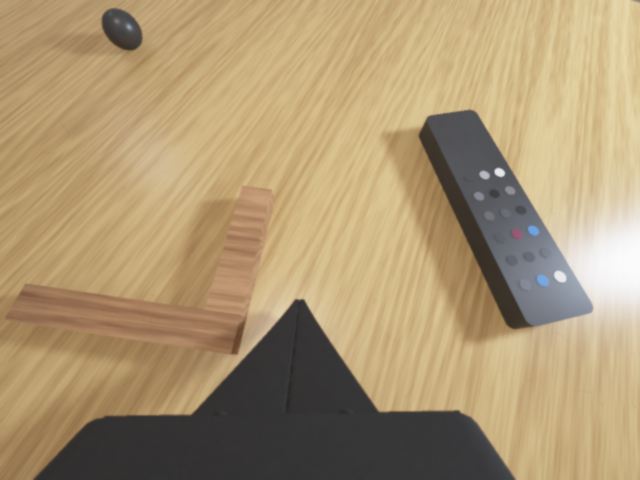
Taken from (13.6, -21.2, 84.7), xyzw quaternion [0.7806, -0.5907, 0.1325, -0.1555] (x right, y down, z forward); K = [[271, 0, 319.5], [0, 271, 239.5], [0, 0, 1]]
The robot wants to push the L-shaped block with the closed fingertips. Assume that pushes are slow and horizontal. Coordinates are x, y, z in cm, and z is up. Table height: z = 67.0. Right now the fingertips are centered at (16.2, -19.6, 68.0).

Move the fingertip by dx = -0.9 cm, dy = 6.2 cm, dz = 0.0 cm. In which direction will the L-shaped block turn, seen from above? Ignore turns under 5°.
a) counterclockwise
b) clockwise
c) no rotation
c

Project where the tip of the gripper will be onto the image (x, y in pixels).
(199, 292)

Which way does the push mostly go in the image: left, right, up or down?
left

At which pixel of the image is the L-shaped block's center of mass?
(180, 288)
